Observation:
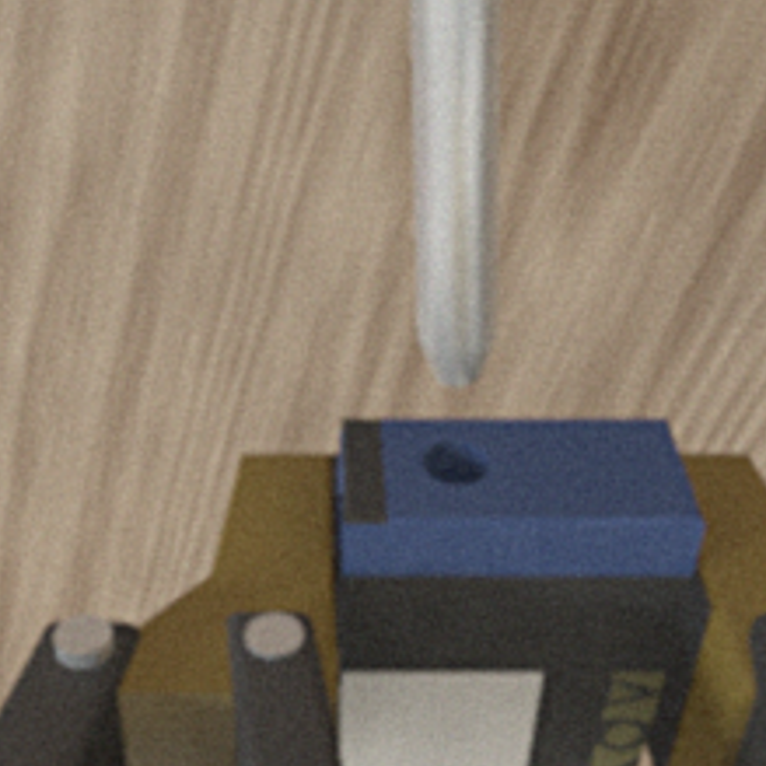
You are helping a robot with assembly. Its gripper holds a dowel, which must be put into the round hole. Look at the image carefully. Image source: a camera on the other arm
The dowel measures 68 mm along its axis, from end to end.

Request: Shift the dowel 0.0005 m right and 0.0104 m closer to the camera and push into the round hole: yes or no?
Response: No. That move goes the wrong way. Swing the dowel's back end 5° right and 13° closer to the camera, pivoting on its tip. Shift the dowel 0.0005 m right and 0.0104 m farther from the camera. Then push it straight in.

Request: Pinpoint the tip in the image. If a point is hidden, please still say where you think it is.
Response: (457, 377)

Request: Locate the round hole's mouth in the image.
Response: (456, 462)

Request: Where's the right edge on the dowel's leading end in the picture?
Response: (479, 377)

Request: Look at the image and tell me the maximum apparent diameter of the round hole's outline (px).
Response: 69 px

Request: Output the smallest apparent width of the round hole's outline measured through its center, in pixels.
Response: 44 px

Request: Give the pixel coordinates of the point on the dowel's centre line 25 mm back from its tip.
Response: (456, 20)

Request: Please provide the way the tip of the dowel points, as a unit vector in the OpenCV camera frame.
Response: [0.06, 0.89, 0.45]

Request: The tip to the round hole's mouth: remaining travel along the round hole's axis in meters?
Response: 0.0166 m

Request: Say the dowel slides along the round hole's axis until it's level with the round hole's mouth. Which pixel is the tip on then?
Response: (442, 542)

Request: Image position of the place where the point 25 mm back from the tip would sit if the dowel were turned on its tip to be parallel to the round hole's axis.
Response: (488, 44)
